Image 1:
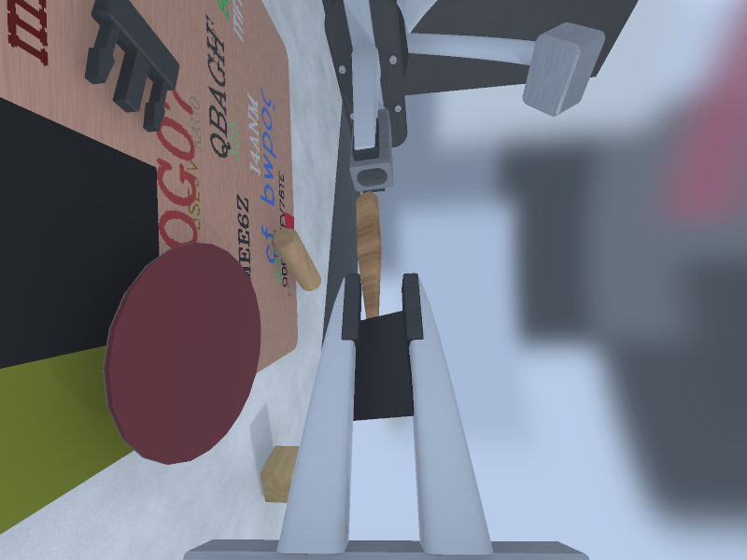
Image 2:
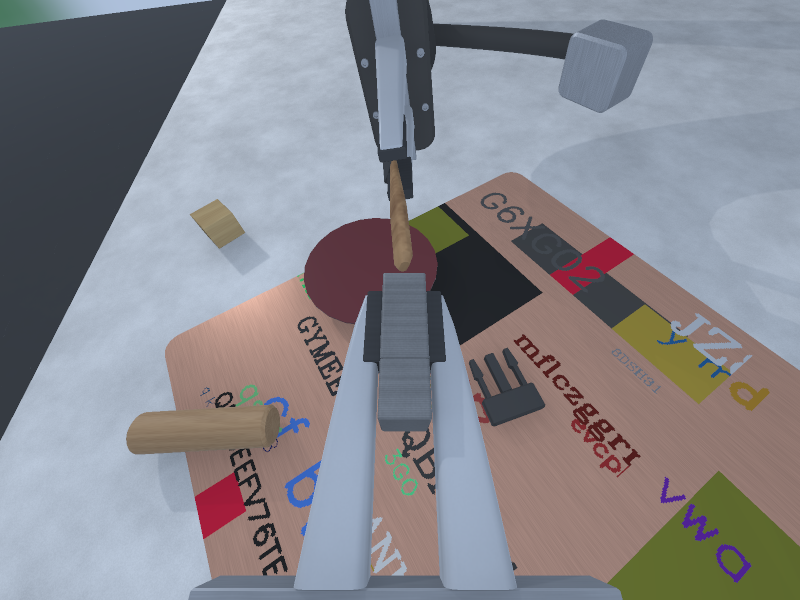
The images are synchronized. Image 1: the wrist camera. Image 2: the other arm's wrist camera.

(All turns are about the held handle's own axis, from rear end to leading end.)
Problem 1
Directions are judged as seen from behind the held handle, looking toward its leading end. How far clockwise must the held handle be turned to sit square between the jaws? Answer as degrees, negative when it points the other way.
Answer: 27

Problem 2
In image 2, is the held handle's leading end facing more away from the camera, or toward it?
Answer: Toward

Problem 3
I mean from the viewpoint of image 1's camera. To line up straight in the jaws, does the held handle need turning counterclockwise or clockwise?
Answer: Clockwise

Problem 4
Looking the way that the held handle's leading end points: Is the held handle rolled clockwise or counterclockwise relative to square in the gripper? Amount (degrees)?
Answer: Counterclockwise, 27°

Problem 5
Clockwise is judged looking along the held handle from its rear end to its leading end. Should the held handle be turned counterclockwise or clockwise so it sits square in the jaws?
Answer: Clockwise
